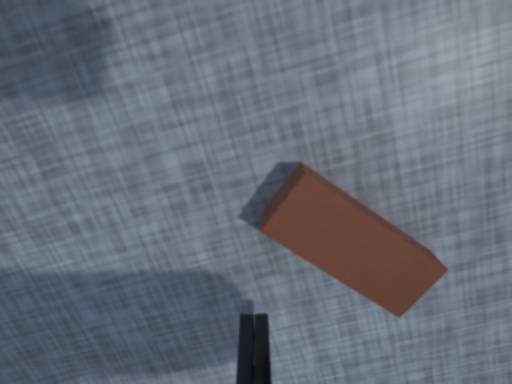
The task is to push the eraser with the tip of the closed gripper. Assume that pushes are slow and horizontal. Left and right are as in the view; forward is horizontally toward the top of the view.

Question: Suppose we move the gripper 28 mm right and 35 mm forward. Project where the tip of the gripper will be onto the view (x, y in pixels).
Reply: [340, 236]

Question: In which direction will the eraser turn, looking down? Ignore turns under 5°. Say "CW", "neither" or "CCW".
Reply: CW
